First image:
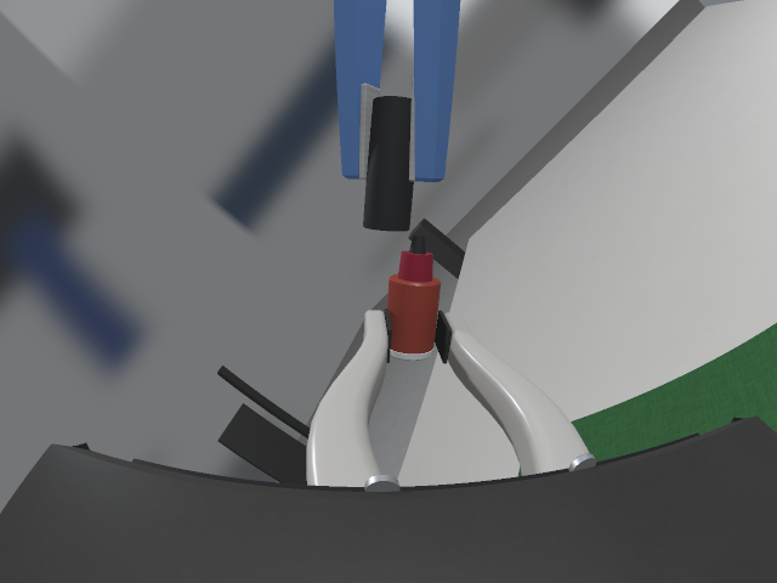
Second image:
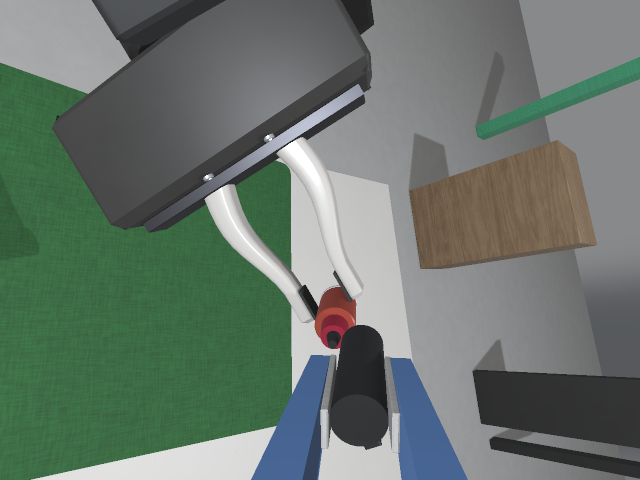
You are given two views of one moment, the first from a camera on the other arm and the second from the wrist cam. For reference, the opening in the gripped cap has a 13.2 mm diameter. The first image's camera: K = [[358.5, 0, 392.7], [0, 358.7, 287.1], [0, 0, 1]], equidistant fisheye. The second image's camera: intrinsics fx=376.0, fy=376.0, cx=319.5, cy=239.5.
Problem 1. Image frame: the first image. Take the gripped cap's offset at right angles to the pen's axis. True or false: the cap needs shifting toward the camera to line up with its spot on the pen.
True
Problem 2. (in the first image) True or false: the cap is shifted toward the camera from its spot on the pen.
False
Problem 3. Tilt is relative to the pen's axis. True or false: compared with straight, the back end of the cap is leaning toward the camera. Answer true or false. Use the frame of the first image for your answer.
true
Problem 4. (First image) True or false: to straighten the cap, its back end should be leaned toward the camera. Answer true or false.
false
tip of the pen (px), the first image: (418, 235)
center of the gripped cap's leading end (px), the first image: (386, 228)
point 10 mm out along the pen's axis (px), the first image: (421, 207)
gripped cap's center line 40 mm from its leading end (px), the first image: (395, 119)
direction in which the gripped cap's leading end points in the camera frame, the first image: [-0.08, 0.96, 0.27]
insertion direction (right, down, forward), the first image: [-0.07, 0.97, 0.23]
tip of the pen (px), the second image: (332, 344)
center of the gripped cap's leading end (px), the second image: (362, 343)
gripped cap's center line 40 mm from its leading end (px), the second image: (359, 406)
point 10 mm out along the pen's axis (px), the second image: (330, 358)
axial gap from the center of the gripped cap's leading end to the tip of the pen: 1 mm
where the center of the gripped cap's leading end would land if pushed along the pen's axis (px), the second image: (362, 342)
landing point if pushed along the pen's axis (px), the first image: (385, 232)
